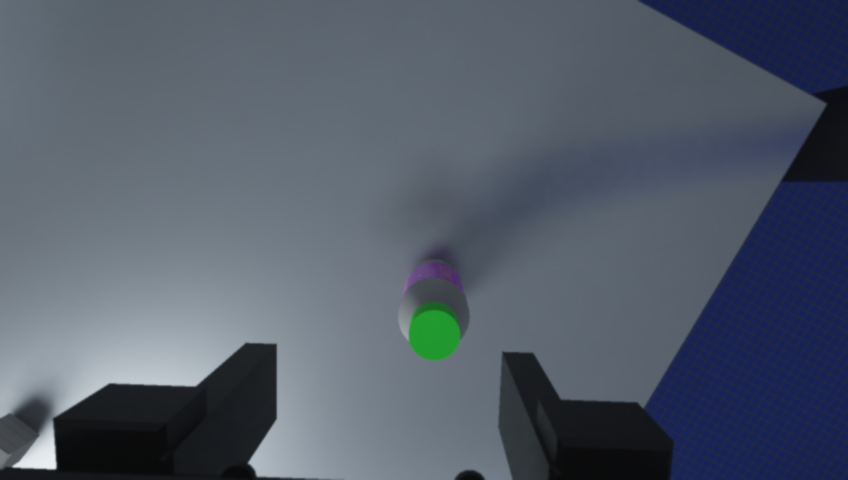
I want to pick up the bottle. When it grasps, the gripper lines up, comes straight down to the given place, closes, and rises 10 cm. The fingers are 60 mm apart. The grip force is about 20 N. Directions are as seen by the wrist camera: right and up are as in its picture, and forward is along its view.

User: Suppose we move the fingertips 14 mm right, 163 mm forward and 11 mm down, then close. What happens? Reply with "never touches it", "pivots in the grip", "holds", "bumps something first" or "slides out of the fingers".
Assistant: holds

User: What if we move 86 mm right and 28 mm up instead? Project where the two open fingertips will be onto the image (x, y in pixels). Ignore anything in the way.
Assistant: [593, 275] and [817, 282]

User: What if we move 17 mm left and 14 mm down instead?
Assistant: [216, 432] and [437, 440]
